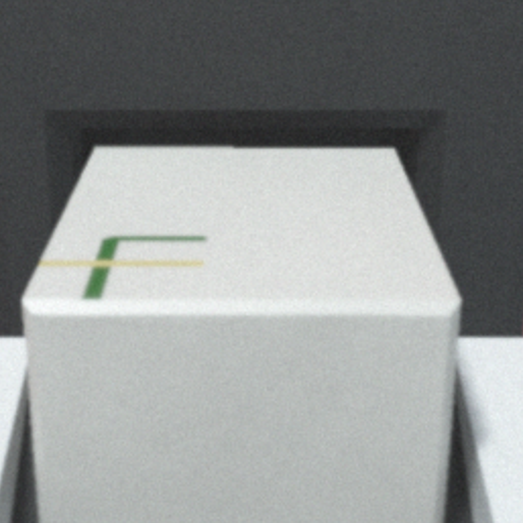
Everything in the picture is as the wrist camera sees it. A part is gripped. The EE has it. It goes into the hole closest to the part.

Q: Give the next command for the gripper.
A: Move the part 2.9 mm farther from the camera. Then push it straight in.
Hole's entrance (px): (244,300)
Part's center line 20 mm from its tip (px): (242,378)
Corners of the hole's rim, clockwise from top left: (68,133), (422,133), (402,450), (86,449)
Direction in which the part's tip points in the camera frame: [0.02, -0.43, 0.90]
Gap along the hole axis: 4.4 mm
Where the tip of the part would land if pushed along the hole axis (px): (243,270)
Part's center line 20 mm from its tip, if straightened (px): (243,378)
